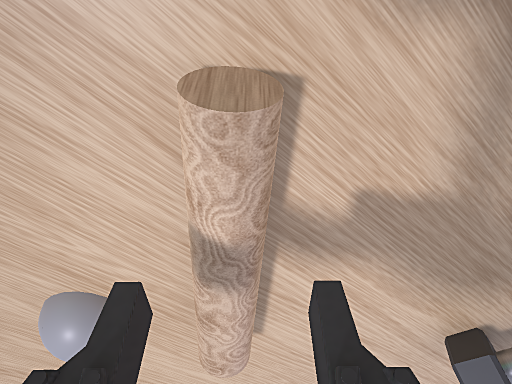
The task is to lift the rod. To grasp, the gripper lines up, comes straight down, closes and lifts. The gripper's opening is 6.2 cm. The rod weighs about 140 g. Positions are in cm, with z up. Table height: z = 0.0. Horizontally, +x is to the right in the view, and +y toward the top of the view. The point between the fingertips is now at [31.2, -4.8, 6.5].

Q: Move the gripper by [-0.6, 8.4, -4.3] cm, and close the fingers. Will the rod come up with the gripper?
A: No.

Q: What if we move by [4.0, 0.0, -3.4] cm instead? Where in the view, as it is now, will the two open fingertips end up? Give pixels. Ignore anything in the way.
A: [253, 231] and [389, 231]

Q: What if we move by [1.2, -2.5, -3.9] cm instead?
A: [198, 258] and [320, 257]
